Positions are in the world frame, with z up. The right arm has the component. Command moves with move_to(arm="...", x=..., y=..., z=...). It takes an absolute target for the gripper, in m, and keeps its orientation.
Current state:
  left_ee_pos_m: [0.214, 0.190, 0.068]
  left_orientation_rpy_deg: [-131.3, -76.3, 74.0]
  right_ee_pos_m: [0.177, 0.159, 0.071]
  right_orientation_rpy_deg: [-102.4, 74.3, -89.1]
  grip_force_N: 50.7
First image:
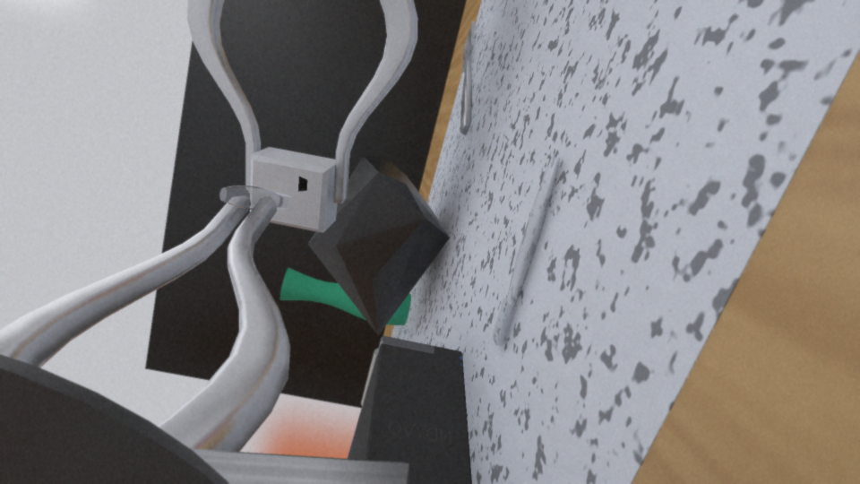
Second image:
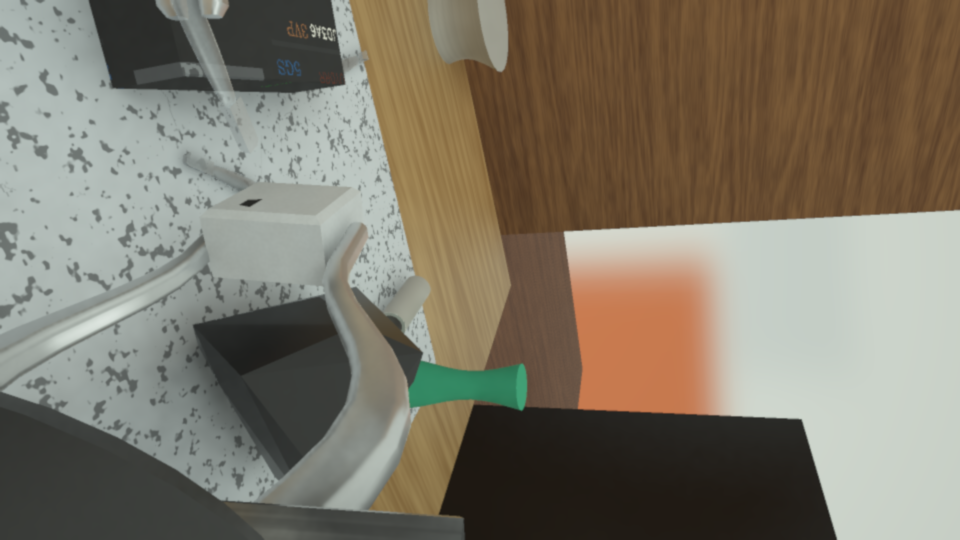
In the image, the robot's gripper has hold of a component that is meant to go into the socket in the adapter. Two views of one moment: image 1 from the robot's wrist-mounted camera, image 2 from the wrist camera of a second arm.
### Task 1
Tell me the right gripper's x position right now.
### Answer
0.177
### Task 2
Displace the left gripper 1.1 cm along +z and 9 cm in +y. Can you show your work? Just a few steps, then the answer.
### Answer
Now at [0.214, 0.190, 0.068]
Move by [0.000, 0.090, 0.011]
x: 0.214 + 0.000 = 0.214
y: 0.190 + 0.090 = 0.280
z: 0.068 + 0.011 = 0.079
Answer: move_to(arm="left", x=0.214, y=0.280, z=0.079)
